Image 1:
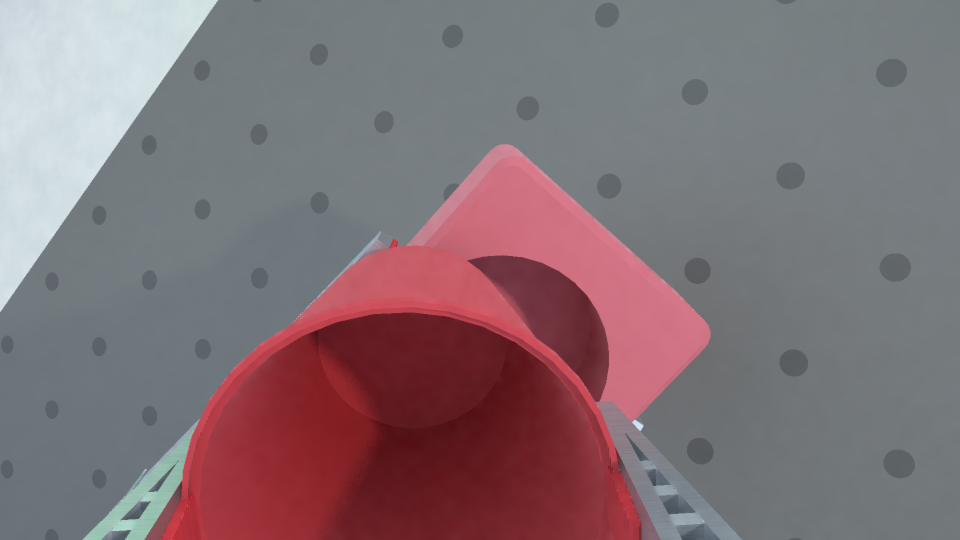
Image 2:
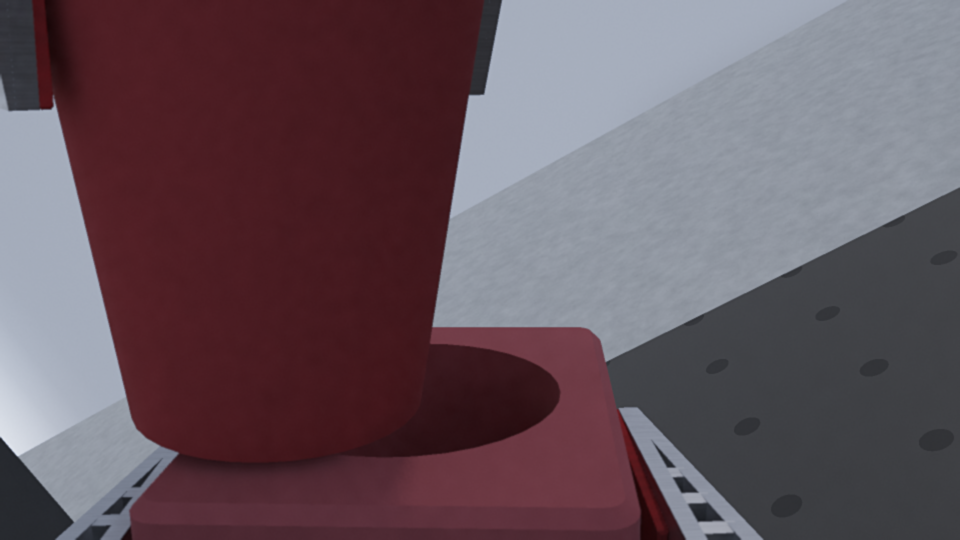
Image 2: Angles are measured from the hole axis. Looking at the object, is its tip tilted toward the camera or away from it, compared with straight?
away
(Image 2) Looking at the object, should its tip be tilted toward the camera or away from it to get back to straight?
toward
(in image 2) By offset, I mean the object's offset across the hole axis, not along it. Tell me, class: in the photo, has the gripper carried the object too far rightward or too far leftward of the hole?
It has carried it too far leftward.
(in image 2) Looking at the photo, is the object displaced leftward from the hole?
Yes
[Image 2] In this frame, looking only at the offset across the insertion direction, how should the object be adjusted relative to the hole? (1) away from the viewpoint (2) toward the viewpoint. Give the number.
1
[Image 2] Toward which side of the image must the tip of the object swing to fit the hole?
Right
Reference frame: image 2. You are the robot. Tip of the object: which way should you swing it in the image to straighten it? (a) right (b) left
a
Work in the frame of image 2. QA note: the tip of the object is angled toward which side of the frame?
Left
